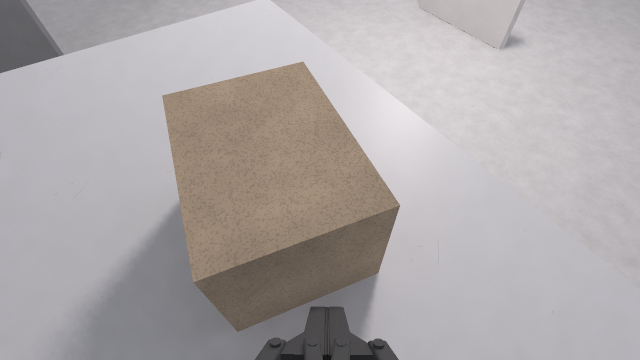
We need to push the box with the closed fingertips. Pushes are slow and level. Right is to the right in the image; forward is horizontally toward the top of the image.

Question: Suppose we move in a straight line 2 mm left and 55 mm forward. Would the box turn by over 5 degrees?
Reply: Yes.

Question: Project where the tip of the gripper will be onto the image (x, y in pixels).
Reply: [322, 223]

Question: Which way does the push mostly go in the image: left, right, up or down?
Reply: up

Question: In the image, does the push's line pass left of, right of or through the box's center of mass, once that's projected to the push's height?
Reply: Right of it

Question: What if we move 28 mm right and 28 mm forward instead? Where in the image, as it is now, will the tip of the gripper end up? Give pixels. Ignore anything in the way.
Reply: [376, 265]

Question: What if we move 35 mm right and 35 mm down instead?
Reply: [387, 335]
